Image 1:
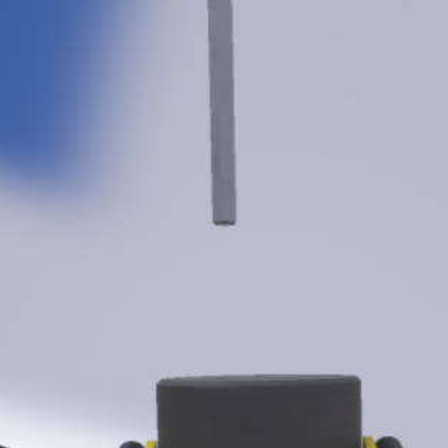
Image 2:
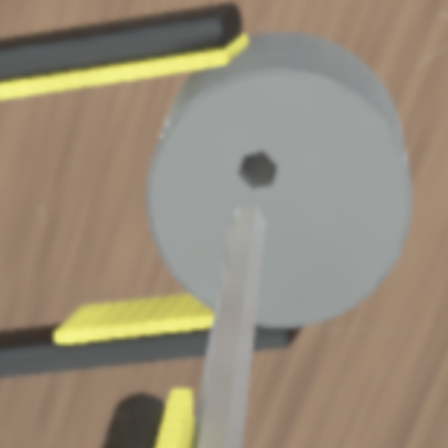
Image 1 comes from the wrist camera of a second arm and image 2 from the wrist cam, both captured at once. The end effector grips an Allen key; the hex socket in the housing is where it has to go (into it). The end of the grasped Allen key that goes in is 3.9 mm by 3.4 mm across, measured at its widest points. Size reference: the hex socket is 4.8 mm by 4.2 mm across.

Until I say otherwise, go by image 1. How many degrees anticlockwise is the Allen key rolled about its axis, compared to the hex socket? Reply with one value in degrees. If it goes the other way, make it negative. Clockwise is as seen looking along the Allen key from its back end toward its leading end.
-8
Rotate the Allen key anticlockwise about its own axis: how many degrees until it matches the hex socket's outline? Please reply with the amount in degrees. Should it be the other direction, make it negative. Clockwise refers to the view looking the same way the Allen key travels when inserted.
8
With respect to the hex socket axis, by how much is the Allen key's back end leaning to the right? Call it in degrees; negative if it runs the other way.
0
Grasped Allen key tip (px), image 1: (224, 224)
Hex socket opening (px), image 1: (230, 378)
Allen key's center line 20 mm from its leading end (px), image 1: (221, 89)
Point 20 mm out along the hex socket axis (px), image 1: (227, 247)
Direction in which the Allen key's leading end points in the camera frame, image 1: [0.02, 1.00, 0.09]
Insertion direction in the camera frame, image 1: [0.02, 1.00, 0.09]
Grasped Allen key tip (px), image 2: (248, 221)
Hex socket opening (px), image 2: (257, 170)
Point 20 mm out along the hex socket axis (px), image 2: (251, 216)
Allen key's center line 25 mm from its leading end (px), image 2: (237, 293)
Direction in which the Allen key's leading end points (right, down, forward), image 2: [-0.02, -0.33, 0.94]
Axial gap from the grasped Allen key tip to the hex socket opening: 23.5 mm
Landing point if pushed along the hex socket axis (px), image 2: (255, 167)
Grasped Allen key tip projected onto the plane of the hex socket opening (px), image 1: (227, 378)
